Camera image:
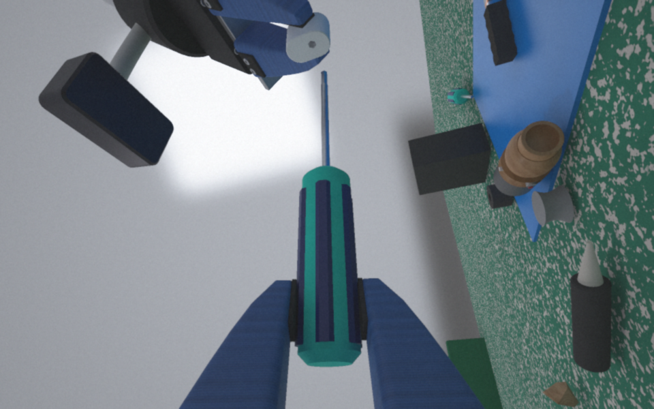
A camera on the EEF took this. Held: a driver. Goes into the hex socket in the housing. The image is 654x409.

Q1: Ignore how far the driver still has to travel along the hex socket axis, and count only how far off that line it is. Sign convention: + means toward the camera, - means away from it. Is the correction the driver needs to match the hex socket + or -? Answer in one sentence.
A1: The correction is +.

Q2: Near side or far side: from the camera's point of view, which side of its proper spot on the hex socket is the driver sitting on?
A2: Far side

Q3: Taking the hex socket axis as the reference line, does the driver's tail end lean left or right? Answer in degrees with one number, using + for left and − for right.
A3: 0.1

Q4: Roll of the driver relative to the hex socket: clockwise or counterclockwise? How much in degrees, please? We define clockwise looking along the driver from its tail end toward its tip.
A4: Unclear from this view: probably between 32.0° clockwise and 1.0° counterclockwise. I'd look again from closer, or from another side.

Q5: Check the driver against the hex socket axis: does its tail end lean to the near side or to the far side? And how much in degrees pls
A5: Far side, 0.4°
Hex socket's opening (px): [312, 44]
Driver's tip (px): [324, 73]
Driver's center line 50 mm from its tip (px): [325, 144]
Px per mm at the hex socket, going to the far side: 1.9
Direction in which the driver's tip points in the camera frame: [-0.02, -0.85, 0.52]
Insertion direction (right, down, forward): [-0.02, -0.85, 0.53]

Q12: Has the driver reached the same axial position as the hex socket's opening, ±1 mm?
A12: Yes
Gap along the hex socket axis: 0 mm
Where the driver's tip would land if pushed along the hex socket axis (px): [324, 72]
